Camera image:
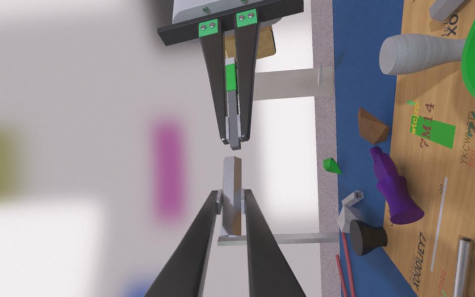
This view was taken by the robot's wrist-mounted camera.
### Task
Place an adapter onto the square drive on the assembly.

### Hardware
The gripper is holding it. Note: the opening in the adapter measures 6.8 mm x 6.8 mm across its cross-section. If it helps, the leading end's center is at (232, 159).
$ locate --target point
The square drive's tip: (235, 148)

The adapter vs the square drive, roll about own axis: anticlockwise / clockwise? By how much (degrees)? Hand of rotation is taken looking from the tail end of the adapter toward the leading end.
anticlockwise, 5°
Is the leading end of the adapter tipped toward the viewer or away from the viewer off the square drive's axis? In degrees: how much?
toward, 1°
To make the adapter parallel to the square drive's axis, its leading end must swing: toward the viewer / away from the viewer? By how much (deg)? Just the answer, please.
away, 1°
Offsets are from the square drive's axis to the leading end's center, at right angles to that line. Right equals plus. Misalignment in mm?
-2.5 mm
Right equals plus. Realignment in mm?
2.5 mm
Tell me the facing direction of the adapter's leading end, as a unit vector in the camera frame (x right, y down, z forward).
[0.01, -0.90, 0.44]
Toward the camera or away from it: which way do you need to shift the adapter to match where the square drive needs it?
Toward
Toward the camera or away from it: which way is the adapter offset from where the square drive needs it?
Away
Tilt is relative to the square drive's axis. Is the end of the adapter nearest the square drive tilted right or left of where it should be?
right
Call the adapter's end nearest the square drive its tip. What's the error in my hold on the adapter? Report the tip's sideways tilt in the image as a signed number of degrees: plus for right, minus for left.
4°
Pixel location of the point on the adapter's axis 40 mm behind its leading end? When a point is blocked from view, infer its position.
(231, 219)
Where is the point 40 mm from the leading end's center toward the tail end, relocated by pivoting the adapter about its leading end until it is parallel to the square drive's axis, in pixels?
(235, 219)
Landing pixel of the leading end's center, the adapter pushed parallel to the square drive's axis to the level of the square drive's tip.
(232, 150)
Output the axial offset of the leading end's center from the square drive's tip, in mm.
6.6 mm
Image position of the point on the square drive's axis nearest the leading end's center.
(236, 157)
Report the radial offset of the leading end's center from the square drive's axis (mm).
4.3 mm
